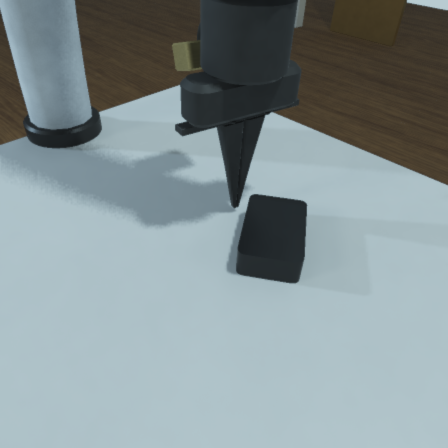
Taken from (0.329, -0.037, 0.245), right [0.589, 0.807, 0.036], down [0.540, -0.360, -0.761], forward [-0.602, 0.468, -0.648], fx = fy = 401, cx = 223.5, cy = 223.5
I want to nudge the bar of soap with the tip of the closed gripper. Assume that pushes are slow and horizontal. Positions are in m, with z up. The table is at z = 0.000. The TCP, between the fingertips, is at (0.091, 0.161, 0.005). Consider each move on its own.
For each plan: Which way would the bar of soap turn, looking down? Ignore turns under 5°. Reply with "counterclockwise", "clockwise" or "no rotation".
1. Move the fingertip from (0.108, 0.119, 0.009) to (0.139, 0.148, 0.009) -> no rotation
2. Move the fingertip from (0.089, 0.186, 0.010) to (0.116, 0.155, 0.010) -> counterclockwise
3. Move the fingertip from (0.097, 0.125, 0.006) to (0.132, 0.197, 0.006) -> clockwise
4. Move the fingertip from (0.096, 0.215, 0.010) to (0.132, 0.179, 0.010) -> no rotation
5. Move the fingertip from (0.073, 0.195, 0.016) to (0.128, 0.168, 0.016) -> no rotation
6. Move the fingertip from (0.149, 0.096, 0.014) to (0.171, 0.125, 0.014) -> counterclockwise
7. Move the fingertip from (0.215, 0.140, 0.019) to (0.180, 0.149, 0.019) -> no rotation
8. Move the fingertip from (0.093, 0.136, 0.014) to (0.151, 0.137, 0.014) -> counterclockwise
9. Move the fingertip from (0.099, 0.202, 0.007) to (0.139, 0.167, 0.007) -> no rotation
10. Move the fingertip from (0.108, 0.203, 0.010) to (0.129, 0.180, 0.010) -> no rotation
